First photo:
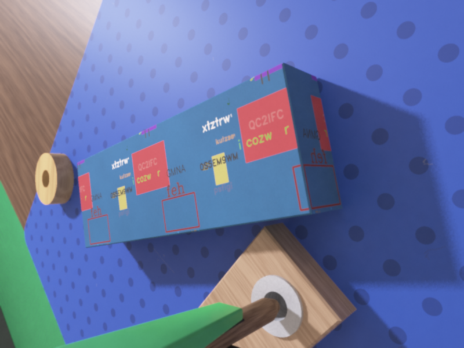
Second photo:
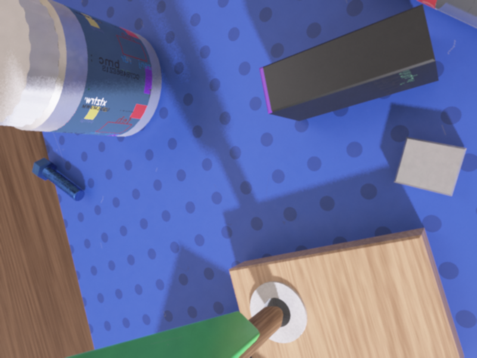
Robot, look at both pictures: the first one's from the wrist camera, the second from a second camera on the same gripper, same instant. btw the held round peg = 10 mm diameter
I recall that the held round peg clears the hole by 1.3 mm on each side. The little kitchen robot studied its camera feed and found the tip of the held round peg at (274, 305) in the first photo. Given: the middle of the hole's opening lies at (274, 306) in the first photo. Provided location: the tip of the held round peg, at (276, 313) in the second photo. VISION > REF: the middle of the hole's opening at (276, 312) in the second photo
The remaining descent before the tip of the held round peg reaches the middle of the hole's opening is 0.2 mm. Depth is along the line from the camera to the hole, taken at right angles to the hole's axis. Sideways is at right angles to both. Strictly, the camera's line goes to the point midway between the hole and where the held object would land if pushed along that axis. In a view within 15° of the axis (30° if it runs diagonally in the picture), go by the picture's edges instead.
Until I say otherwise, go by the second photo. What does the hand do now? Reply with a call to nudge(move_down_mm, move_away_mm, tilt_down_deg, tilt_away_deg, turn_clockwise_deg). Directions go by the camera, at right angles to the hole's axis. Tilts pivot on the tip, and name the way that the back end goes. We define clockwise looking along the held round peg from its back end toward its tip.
nudge(-0.2, -0.1, 0, 0, 0)
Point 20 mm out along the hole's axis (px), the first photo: (246, 320)
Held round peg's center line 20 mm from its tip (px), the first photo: (245, 320)
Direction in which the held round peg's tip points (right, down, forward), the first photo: [0.65, -0.01, 0.76]
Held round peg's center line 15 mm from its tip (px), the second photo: (260, 327)
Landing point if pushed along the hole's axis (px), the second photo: (276, 313)
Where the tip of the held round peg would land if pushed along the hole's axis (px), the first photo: (274, 305)
